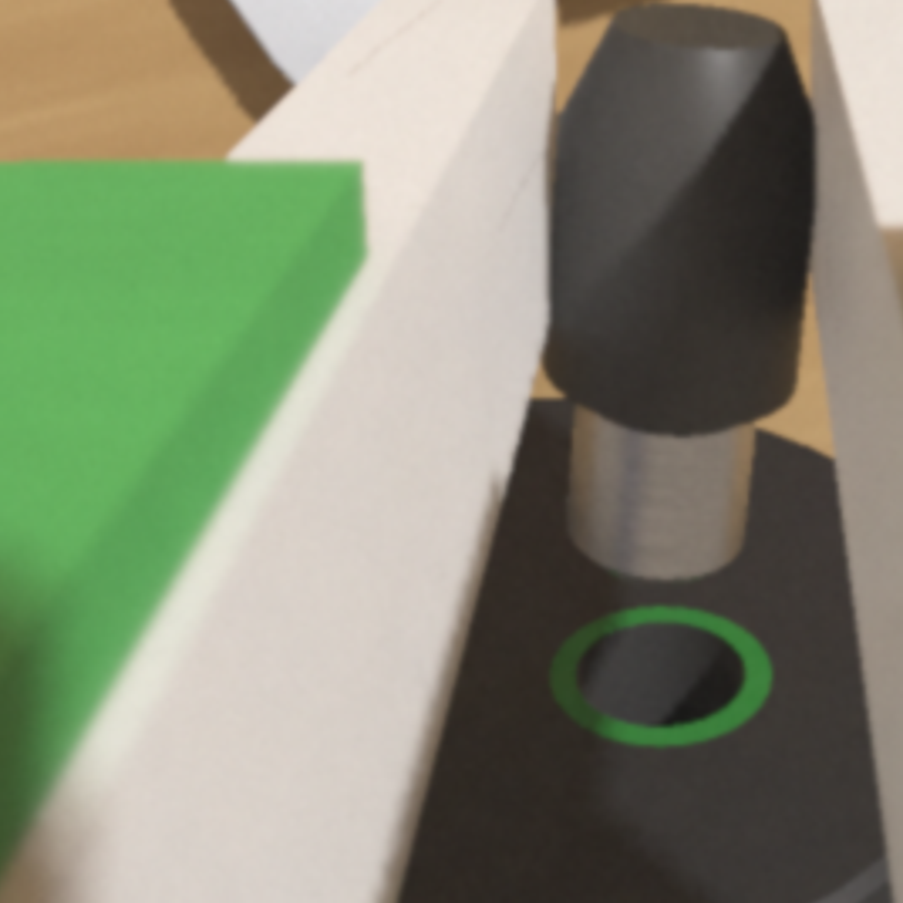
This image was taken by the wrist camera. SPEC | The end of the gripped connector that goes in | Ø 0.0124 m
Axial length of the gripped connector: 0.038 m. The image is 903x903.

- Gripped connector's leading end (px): (653, 550)
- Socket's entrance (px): (660, 672)
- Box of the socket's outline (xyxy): [575, 621, 745, 727]
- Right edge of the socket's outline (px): (746, 670)
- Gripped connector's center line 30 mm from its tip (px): (689, 143)
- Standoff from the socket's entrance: 14 mm
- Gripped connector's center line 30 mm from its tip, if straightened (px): (645, 138)
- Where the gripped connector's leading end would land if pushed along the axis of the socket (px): (656, 723)
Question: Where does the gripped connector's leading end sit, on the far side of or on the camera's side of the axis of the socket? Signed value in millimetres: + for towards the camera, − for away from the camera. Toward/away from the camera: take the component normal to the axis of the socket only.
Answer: 6
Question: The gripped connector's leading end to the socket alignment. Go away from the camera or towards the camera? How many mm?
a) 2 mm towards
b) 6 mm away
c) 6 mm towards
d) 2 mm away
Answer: b
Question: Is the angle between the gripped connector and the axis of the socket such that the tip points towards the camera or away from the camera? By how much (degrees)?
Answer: Away, 1°
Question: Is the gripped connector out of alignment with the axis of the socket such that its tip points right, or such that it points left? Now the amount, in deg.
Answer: Left, 5°
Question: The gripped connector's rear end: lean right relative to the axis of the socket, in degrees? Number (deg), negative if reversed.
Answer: 5
